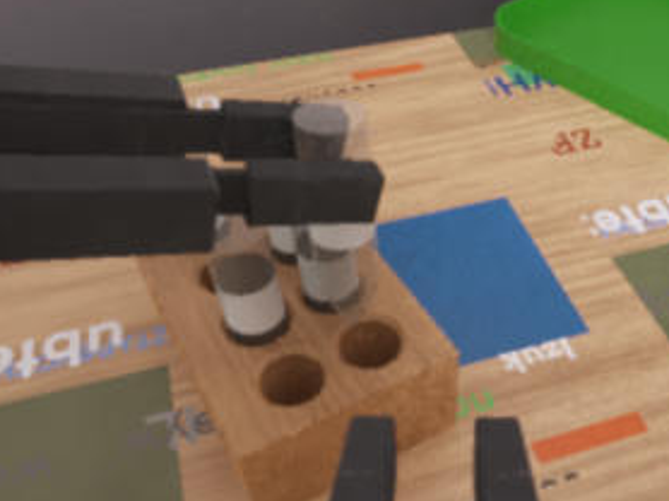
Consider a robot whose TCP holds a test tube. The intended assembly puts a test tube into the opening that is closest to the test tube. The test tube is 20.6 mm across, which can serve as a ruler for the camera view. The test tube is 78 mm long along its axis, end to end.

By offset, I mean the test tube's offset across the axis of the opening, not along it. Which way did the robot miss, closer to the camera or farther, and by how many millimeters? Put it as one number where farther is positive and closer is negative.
+5.0 mm
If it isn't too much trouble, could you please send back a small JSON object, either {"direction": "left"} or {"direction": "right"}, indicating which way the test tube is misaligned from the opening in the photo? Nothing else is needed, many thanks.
{"direction": "left"}
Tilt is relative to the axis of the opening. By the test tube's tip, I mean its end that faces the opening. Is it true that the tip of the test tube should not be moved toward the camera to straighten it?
Yes
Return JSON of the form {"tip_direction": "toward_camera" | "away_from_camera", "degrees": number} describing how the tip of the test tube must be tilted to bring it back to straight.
{"tip_direction": "away_from_camera", "degrees": 5}
